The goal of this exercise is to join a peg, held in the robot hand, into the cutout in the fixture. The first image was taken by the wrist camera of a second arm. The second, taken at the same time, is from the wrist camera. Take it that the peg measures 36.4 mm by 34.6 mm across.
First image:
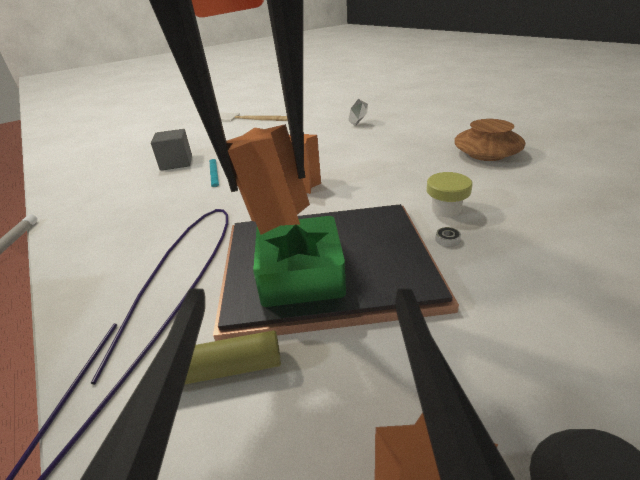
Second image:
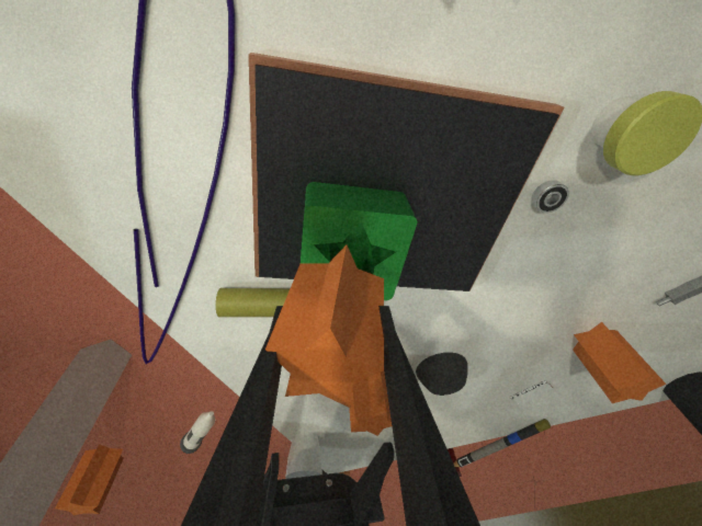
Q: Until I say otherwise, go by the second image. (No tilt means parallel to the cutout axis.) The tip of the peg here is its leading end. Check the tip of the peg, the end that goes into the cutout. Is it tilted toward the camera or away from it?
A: Away from it
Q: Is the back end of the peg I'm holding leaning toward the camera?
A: Yes.
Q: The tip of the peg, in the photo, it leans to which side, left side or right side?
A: right
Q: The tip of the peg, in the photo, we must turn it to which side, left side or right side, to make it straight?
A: left
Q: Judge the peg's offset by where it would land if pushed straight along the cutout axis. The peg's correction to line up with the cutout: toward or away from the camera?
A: Away
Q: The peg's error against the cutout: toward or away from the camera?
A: Toward
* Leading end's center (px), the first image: (280, 217)
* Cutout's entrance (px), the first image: (297, 242)
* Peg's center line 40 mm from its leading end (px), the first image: (257, 152)
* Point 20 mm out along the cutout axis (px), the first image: (293, 214)
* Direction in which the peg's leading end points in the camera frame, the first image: [0.25, 0.83, 0.49]
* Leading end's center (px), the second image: (340, 282)
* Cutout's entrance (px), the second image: (353, 259)
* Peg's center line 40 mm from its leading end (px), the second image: (326, 351)
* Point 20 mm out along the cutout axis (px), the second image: (357, 286)
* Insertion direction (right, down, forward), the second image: [-0.07, -0.62, 0.79]
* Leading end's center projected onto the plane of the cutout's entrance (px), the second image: (338, 256)
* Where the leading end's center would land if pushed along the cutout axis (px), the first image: (284, 243)
